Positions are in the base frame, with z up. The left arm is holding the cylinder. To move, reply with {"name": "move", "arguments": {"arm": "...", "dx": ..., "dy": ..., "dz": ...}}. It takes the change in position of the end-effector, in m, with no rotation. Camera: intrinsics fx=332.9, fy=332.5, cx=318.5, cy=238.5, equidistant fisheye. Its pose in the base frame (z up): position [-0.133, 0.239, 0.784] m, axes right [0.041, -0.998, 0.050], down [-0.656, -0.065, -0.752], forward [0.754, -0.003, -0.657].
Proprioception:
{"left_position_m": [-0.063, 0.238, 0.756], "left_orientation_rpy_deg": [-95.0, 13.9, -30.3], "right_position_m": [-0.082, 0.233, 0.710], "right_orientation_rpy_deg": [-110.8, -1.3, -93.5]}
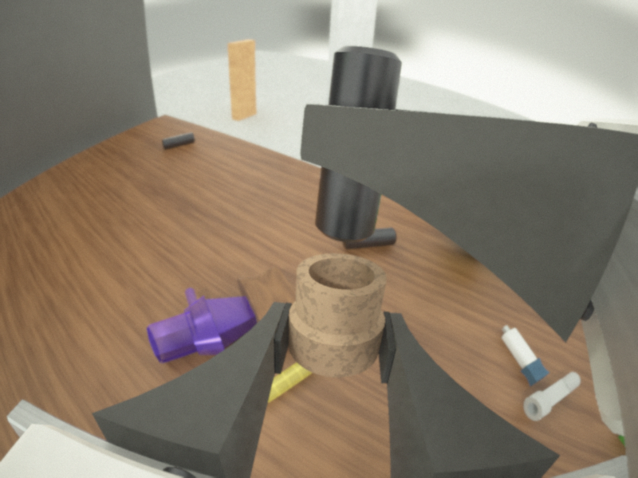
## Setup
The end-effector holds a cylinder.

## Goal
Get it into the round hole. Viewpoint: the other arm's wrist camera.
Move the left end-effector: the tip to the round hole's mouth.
{"name": "move", "arguments": {"arm": "left", "dx": -0.008, "dy": 0.000, "dz": -0.006}}
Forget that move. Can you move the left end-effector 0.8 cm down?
{"name": "move", "arguments": {"arm": "left", "dx": 0.000, "dy": 0.000, "dz": -0.008}}
